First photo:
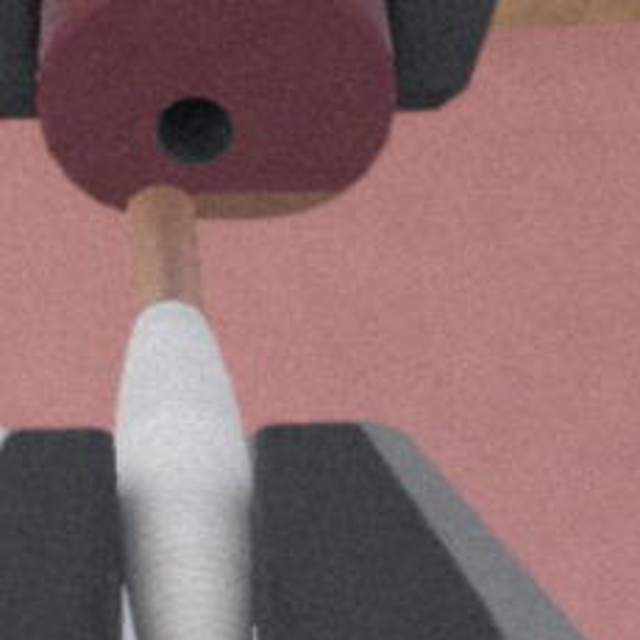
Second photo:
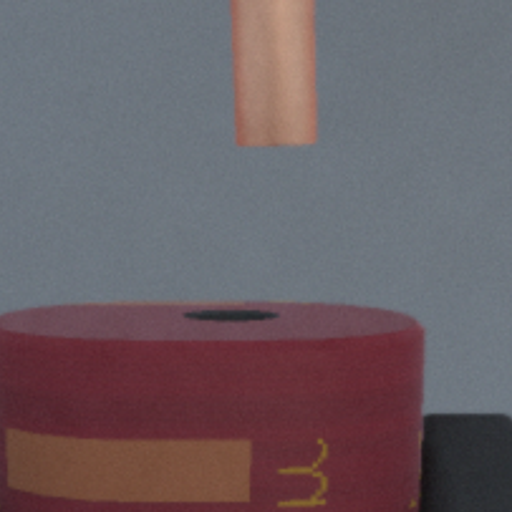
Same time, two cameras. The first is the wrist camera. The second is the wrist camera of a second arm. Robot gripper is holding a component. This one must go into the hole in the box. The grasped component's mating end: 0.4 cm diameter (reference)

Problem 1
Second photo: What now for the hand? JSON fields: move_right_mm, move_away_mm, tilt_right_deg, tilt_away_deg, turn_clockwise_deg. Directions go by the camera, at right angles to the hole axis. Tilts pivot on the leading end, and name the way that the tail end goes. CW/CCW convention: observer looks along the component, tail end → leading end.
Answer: {"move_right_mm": -2.2, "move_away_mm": -0.1, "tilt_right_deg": 2, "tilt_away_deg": 0, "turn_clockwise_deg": 0}
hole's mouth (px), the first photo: (195, 131)
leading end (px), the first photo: (160, 213)
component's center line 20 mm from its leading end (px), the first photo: (179, 442)
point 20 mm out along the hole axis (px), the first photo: (202, 338)
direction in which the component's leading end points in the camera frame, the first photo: [-0.07, -0.75, 0.66]
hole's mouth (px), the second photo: (231, 315)
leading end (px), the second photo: (276, 144)
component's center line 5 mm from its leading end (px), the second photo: (273, 37)
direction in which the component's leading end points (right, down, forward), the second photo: [0.04, 0.96, 0.27]
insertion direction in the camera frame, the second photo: [0.00, 0.96, 0.28]
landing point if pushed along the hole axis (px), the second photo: (274, 315)
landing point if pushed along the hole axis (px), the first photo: (159, 132)
